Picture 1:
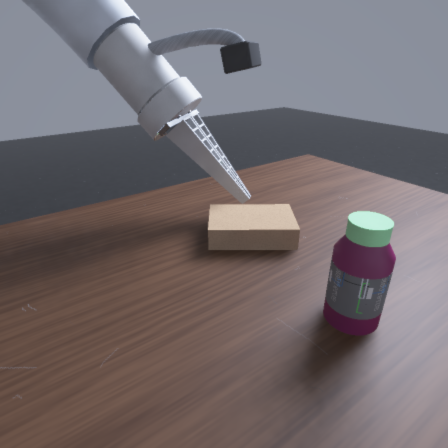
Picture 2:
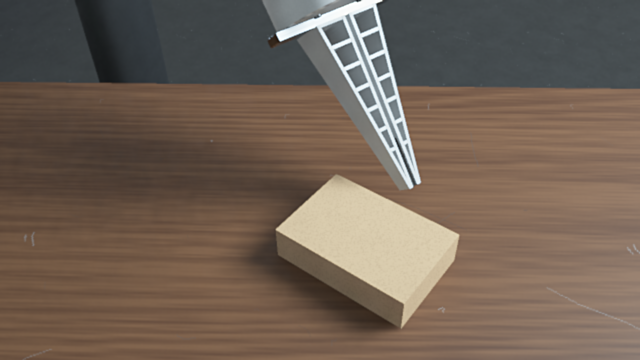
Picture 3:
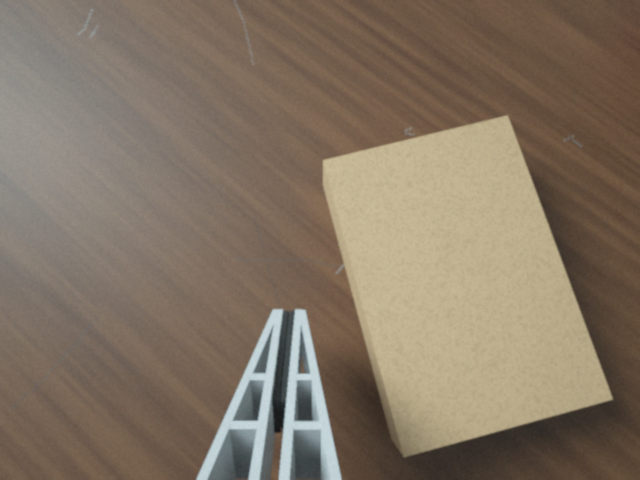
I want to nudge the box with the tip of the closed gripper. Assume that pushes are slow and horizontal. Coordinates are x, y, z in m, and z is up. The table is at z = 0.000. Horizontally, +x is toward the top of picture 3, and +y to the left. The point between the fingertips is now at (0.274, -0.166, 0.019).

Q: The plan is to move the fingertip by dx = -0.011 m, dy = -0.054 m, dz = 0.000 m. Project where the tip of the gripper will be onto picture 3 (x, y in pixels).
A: (467, 360)

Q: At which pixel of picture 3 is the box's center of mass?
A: (449, 278)

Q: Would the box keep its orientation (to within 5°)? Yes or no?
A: No
